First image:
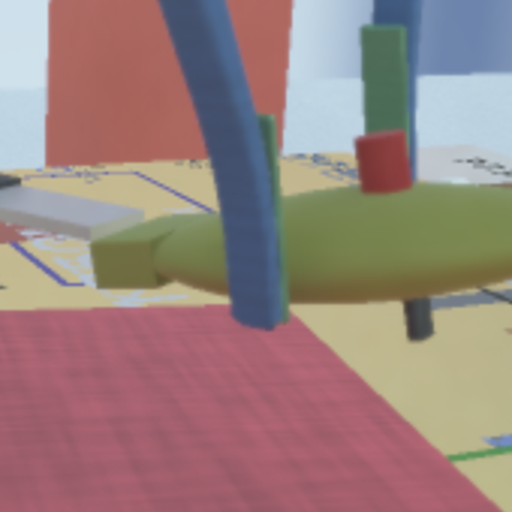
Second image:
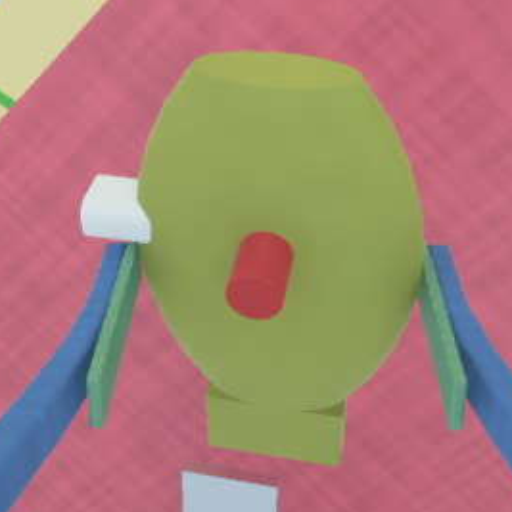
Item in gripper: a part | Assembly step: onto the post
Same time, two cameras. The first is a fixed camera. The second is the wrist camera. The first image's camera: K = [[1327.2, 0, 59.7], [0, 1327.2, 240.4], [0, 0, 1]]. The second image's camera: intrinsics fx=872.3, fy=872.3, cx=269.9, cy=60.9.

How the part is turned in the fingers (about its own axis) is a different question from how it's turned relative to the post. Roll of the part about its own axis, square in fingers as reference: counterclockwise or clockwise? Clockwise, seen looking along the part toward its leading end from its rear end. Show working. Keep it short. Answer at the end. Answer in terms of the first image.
Across its leading end, its midline runs from (127, 228) to (134, 273)
Square in the fingers, that would run from (124, 229) to (137, 272)
So it's rolled about 10° clockwise
=> clockwise

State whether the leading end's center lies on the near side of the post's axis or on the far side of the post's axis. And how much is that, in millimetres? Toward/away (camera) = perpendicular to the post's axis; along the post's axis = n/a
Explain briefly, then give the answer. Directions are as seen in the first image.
The first image: leading end at (131, 251), post at (118, 225)
The second image: leading end at (277, 435), post at (230, 473)
Let g be the gap along the axis, d the offset away from the first image's camera, and s the offset downward in the first image
s ≈ 4.8 mm
In the first image it looks 3.8 mm out along the axis: 0.84 g + 0.55 d - 0.01 s = 3.8
In the second image it looks 9.7 mm across the axis (right is positive): -0.83 d + 0.55 s = 9.7
Solving: g = 10.2 mm, d = -8.5 mm
=> near side, 8.5 mm

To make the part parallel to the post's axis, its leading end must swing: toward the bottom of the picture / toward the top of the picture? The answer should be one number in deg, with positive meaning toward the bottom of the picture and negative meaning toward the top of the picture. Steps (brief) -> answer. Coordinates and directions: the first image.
Leading end at (131, 251)
50 mm back along its center line: (343, 242)
If it were straight, that would be at (349, 300)
The difference has a component of 55.1 px toward the top of the picture
At about 5.33 px/mm, that's 55.1 / 5.33 = 10.3 mm
Its rear end leans asin(10.3 / 50) = 12° that way, so its leading end points toward the bottom of the picture
=> -12

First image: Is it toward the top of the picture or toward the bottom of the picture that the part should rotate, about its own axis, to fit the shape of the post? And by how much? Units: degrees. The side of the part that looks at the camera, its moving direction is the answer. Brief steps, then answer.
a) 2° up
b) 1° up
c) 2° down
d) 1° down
Across its leading end, its midline runs from (127, 228) to (134, 273)
Matched to the post, that would run from (127, 227) to (134, 274)
So it's rolled about 2° toward the bottom of the picture
=> a

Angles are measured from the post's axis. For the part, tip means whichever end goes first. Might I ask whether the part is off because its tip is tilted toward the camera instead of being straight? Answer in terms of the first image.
No

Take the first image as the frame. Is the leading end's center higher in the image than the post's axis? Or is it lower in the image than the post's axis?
lower

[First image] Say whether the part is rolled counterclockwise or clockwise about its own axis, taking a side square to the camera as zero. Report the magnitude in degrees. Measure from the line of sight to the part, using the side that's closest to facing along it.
counterclockwise, 12°
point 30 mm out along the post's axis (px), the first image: (236, 251)
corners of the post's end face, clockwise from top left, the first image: (90, 227), (144, 210), (143, 224), (90, 241)
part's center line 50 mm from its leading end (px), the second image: (276, 258)
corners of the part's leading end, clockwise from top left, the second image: (219, 405), (345, 425), (339, 467), (208, 446)
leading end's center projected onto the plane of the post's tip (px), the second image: (276, 474)
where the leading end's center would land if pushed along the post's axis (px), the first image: (92, 242)

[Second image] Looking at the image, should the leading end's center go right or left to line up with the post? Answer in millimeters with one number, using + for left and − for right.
9.7

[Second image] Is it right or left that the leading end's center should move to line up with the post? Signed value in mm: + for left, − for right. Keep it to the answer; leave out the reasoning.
9.7
